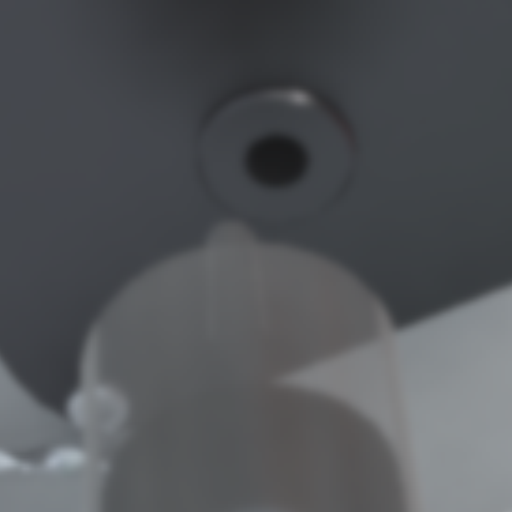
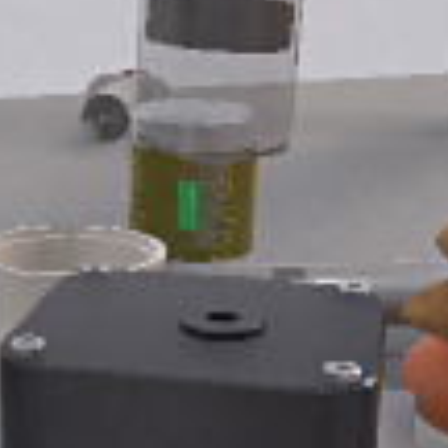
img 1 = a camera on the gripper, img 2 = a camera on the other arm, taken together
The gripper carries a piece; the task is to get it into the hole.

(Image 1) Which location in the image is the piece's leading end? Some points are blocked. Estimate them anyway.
(230, 240)
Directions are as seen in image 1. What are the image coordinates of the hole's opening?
(276, 161)
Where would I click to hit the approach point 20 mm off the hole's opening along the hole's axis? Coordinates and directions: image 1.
(281, 313)
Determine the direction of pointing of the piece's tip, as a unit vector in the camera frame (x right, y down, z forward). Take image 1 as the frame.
[-0.17, -0.58, 0.80]
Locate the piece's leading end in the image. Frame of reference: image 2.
(203, 245)
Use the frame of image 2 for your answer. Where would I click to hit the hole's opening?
(222, 317)
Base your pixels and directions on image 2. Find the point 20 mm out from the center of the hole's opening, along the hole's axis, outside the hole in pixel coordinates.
(226, 187)
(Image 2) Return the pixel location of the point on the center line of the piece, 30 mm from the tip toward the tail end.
(218, 41)
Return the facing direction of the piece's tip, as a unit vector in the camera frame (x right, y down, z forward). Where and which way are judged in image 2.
[-0.07, 0.93, 0.36]
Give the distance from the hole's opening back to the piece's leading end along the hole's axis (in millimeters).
11 mm
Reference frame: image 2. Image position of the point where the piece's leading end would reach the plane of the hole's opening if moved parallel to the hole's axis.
(202, 312)
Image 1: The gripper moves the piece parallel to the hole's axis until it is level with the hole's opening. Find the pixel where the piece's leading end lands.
(230, 162)
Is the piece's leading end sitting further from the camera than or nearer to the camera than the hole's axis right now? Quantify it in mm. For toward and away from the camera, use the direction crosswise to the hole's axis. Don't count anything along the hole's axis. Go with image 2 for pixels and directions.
Further, 2 mm
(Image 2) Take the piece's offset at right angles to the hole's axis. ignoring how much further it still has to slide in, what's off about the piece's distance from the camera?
it's too far
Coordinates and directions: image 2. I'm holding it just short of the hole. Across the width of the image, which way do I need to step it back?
To the right.
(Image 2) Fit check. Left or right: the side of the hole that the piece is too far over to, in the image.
Left
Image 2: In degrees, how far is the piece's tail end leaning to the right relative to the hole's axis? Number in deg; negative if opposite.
+2
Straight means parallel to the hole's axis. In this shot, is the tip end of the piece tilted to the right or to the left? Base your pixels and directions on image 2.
It's tilted to the left.
